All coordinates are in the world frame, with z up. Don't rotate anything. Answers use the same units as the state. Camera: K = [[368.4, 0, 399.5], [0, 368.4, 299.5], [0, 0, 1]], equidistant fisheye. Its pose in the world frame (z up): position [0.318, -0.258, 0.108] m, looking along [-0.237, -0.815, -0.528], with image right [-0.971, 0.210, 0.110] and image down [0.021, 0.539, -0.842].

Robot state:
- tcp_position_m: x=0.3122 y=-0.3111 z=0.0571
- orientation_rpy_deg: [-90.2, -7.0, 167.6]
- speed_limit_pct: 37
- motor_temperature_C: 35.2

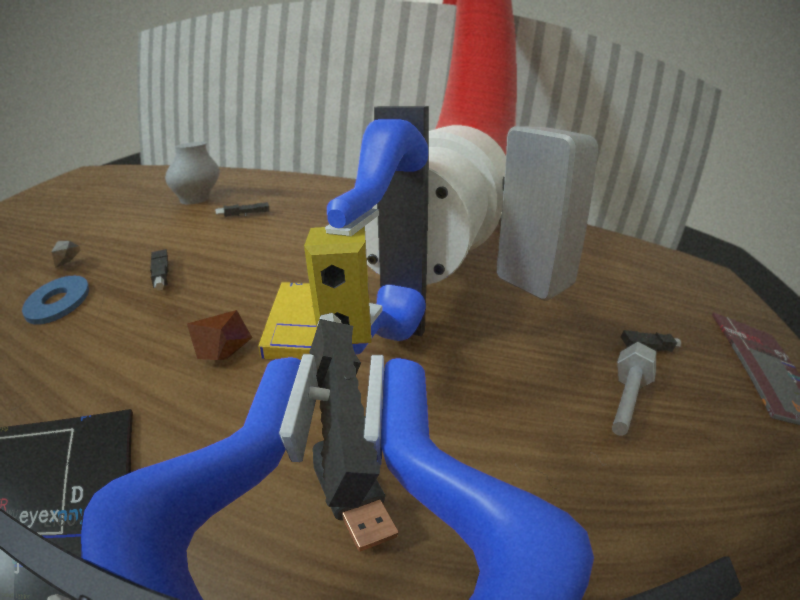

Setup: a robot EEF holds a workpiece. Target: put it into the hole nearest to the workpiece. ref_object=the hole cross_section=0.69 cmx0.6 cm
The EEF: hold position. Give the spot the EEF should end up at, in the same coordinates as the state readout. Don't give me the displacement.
x=0.3122 y=-0.3111 z=0.0571

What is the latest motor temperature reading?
35.2 C

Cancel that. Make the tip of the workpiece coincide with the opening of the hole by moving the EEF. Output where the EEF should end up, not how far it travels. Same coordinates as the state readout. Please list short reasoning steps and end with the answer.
Now at x=0.3122 y=-0.3111 z=0.0571
Move by x=-0.0019 y=-0.0152 z=0.0042
x: 0.3122 - 0.0019 = 0.3103
y: -0.3111 - 0.0152 = -0.3263
z: 0.0571 + 0.0042 = 0.0613
Final answer: x=0.3103 y=-0.3263 z=0.0613
